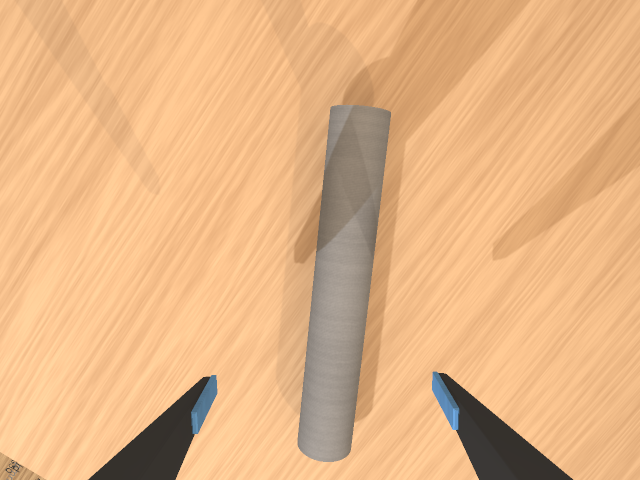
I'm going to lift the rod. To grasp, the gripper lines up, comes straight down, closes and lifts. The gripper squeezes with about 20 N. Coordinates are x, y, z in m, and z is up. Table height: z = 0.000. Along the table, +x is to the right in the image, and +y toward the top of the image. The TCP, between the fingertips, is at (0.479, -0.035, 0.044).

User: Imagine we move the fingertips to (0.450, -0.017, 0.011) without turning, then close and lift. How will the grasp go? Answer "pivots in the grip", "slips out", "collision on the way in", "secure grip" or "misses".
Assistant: collision on the way in

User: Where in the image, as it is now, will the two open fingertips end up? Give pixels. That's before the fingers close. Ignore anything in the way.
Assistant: (165, 302) and (341, 299)

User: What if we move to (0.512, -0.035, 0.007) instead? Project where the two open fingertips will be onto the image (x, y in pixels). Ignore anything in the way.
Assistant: (316, 341) and (487, 338)

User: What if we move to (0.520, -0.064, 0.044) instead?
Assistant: (338, 463) and (547, 460)
